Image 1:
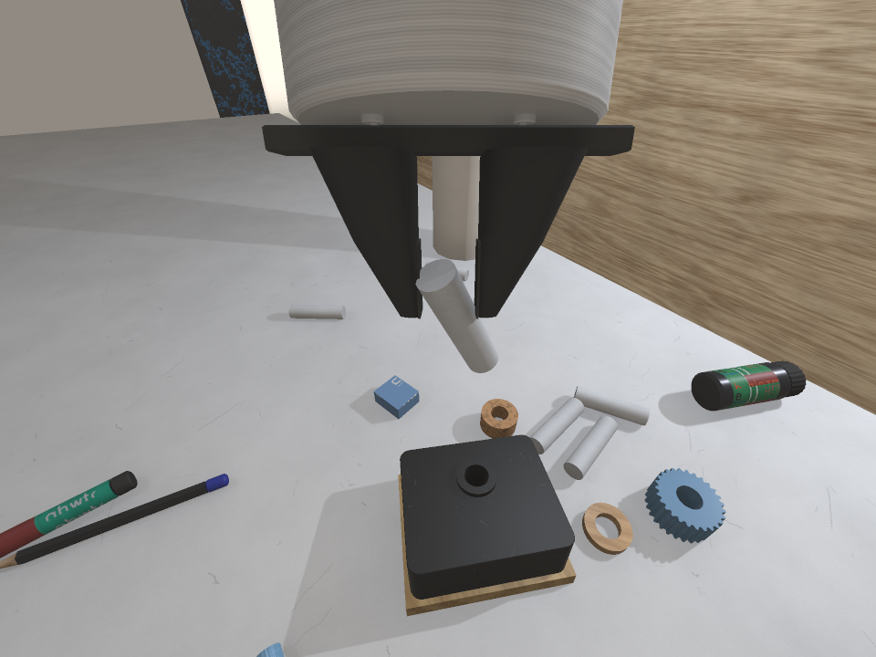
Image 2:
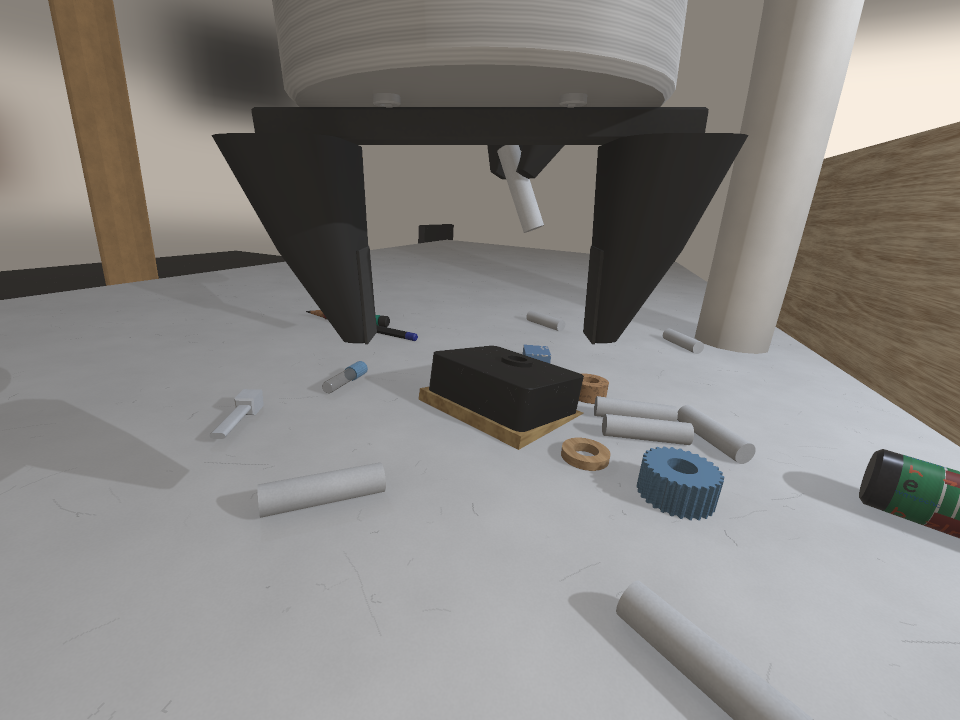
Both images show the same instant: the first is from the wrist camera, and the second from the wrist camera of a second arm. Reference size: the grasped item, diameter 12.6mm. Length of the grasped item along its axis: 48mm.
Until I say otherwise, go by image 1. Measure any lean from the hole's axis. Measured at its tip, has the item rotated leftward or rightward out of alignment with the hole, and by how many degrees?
Rightward, 18.3°
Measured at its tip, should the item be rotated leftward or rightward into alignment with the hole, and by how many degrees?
Leftward, 18.3°
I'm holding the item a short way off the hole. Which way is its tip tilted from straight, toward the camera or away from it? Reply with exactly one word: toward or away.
away
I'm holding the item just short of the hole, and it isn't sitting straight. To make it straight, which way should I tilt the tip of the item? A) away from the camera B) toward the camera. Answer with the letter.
B
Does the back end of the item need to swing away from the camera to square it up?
Yes
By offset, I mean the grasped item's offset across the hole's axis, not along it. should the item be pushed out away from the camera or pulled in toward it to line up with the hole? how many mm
pushed out away from the camera, 4 mm
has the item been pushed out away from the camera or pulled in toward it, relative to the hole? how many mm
pulled in toward the camera, 4 mm
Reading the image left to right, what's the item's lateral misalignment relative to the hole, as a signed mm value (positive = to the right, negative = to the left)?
-1 mm
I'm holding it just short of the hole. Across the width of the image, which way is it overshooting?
To the left.
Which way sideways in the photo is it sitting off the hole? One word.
left
